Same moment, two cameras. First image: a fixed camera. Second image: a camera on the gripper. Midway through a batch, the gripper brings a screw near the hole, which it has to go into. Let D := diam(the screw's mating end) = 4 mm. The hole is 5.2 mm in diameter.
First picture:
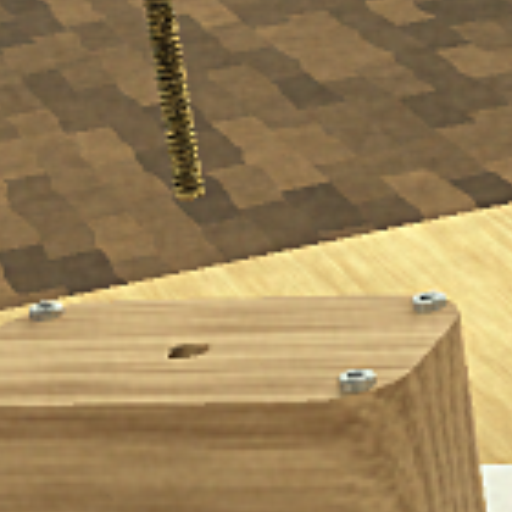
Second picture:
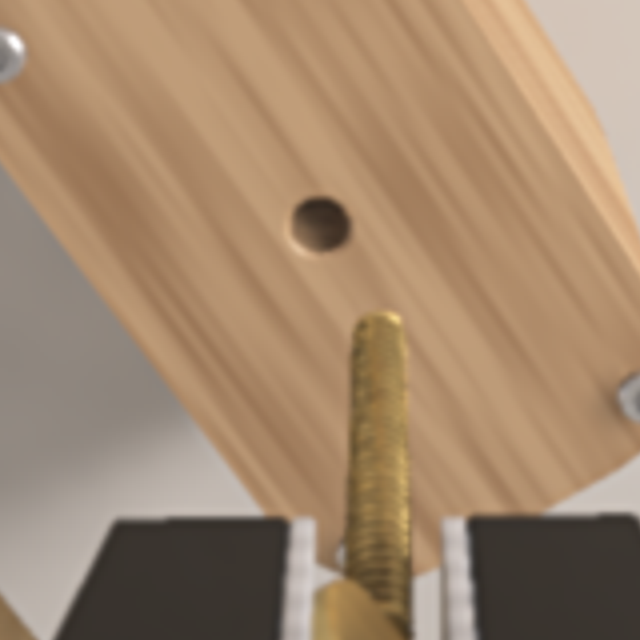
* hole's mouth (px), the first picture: [187, 350]
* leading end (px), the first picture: [189, 195]
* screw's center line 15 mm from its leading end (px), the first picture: [171, 84]
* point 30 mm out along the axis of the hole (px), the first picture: [150, 130]
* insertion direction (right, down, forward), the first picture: [0.12, 0.94, 0.31]
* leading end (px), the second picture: [378, 333]
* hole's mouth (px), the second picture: [319, 227]
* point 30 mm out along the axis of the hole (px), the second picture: [302, 429]
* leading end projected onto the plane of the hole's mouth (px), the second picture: [378, 214]
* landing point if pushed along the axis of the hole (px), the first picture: [212, 337]
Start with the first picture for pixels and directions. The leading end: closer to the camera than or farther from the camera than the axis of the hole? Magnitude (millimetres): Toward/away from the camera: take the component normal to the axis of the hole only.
3.7 mm farther
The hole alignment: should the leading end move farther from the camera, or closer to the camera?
closer
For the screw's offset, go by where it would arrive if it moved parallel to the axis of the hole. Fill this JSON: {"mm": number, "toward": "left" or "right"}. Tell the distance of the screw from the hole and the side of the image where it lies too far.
{"mm": 3.6, "toward": "right"}
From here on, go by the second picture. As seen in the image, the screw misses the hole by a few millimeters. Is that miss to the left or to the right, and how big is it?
To the right, 5.0 mm
